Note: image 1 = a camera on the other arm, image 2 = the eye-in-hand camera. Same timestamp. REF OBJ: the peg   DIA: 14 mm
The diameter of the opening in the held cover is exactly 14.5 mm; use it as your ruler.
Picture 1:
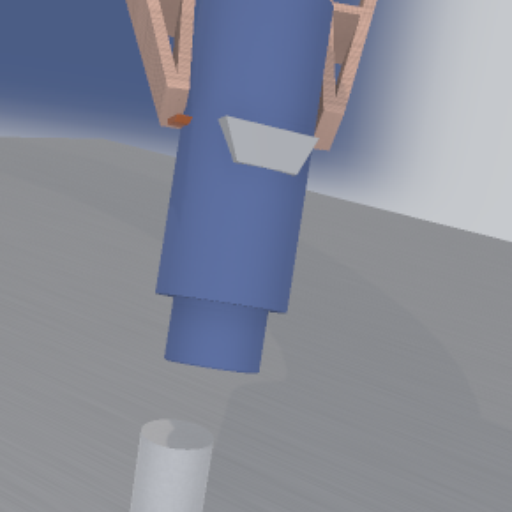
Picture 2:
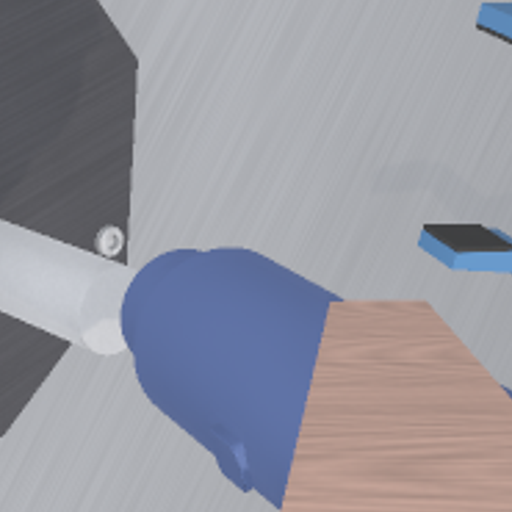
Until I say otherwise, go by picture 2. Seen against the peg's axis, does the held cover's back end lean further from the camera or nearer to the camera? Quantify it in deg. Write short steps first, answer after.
If it were straight, the held cover would be seen about 48° from end-on
It's seen about 33° from end-on
Its back end leans 48 - 33 = 15° nearer to the camera, so its leading end points further from the camera
Answer: 15 deg nearer

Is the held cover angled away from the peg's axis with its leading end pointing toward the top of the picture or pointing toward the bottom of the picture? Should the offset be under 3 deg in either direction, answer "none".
up

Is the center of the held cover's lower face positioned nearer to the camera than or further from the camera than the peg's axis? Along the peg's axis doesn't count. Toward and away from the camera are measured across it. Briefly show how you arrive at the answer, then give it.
Picture 2: leading end at [177, 309], peg at [115, 310]
Picture 1: leading end at [211, 366], peg at [177, 434]
Let g be the gap along the axis, d the offset away from picture 2's camera, and s the offset downward in picture 2
s ≈ -3.5 mm
In picture 2 it looks 8.0 mm out along the axis: 0.71 g + 0.71 d + 0.01 s = 8.0
In picture 1 it looks 13.4 mm out along the axis: 0.92 g - 0.35 d + 0.19 s = 13.4
Solving: g = 14.2 mm, d = -2.9 mm
Answer: nearer
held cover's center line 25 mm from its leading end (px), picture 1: [231, 235]
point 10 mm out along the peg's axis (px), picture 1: [184, 385]
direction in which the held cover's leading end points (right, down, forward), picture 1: [-0.15, 0.99, -0.01]
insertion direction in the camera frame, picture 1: [-0.16, 0.95, 0.27]
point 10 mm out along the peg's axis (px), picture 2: [160, 329]
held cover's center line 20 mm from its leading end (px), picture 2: [247, 357]
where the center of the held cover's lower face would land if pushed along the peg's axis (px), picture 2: [111, 283]
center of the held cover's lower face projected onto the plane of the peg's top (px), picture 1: [200, 435]

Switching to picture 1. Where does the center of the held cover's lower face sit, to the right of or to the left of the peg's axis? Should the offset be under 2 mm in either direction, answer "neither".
right

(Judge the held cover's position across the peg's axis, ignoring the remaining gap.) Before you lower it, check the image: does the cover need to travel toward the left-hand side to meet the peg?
Yes

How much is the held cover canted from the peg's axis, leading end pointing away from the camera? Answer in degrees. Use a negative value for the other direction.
-17

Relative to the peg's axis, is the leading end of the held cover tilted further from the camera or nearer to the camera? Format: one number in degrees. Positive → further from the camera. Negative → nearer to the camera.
-17
